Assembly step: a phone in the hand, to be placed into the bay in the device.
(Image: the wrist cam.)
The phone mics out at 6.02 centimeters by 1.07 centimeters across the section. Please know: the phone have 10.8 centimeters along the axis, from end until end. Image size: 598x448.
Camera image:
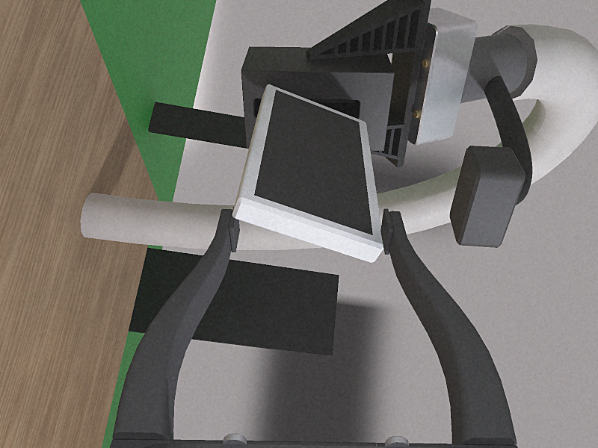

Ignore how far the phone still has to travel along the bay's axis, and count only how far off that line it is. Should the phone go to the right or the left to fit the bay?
It should go to the left.

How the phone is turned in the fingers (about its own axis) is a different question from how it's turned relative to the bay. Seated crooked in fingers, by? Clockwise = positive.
+21°

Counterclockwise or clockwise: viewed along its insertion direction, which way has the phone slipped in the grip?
It has slipped clockwise in the grip.

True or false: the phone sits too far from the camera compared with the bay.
False

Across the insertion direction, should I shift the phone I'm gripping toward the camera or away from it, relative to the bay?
I should shift it away from the camera.

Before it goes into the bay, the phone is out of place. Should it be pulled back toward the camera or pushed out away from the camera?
Pushed out

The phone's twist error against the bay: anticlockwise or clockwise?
The twist error is clockwise.

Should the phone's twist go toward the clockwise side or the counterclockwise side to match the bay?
counterclockwise

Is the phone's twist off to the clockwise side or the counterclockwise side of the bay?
clockwise
